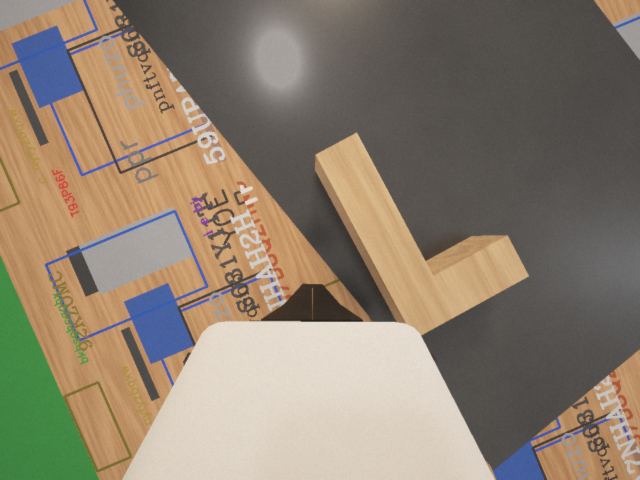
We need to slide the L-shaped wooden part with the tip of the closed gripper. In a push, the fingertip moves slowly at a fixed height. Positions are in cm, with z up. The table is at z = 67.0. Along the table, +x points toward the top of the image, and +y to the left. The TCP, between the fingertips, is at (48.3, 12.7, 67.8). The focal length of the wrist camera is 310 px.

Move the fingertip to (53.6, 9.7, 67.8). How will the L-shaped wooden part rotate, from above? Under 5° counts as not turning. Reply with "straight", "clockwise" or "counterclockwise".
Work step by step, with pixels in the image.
The push goes from (312, 296) to (365, 205).
In the image, it goes mostly up.
The center of mass is at (403, 246).
The push's line passes left of the center of mass.
Pushing up, left of the center of mass, turns it clockwise.
Answer: clockwise
